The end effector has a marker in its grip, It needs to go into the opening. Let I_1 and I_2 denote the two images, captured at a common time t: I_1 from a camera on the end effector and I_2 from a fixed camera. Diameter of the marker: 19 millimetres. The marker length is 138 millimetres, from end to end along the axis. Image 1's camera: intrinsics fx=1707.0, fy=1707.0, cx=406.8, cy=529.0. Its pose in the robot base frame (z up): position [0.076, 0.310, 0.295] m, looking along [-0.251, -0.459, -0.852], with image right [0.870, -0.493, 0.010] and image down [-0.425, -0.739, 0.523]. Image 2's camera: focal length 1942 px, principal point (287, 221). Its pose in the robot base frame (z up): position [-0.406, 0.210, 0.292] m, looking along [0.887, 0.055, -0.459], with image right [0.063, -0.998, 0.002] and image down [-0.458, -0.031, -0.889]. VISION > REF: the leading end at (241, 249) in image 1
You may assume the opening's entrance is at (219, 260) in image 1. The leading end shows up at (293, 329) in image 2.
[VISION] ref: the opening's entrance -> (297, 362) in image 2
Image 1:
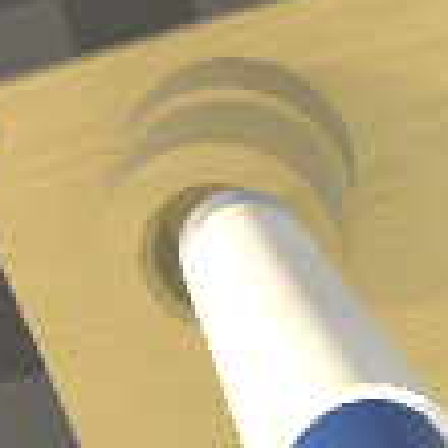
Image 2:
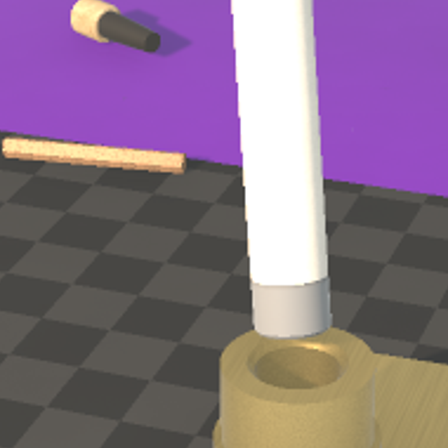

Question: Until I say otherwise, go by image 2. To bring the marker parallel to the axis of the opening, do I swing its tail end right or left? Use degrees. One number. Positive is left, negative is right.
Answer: -3.8
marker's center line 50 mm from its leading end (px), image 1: (281, 323)
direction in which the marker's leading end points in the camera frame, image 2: [0.06, 0.98, 0.21]
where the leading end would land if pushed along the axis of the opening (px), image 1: (243, 235)
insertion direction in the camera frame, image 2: [0.00, 0.89, 0.46]
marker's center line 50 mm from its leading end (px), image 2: (280, 129)
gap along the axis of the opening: 5.8 mm
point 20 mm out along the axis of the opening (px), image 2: (298, 290)
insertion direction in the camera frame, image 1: [-0.01, -0.52, 0.85]
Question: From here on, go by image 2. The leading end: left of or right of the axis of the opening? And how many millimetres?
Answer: left, 1.2 mm
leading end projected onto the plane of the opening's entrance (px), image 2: (292, 350)
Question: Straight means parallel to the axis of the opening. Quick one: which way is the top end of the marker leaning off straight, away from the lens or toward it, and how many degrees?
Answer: Away from the lens, 15.0°
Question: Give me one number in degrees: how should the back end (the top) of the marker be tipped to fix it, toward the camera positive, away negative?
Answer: +15.0°
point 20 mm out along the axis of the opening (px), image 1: (208, 312)
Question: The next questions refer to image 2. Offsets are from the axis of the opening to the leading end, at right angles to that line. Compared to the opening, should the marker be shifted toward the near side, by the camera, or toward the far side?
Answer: Toward the near side, 5.6 mm.
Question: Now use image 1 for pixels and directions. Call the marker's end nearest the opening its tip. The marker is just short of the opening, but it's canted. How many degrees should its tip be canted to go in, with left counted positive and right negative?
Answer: -7.4°
